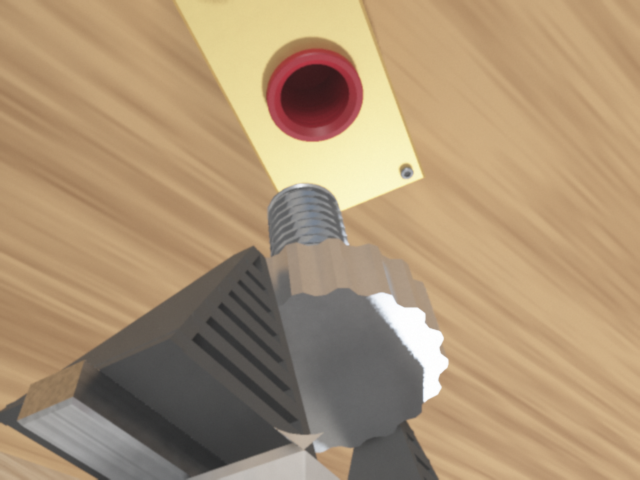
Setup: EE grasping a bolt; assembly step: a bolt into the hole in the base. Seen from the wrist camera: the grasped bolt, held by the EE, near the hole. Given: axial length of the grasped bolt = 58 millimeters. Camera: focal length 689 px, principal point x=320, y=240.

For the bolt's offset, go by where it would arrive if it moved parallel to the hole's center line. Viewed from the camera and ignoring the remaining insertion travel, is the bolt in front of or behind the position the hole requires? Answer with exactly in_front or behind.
behind
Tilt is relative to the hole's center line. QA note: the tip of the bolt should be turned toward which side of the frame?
Left
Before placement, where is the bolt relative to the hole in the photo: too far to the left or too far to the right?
It's too far to the left.
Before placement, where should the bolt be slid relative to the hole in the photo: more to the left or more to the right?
It should be slid more to the right.
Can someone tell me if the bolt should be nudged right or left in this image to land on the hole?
It should be nudged right.
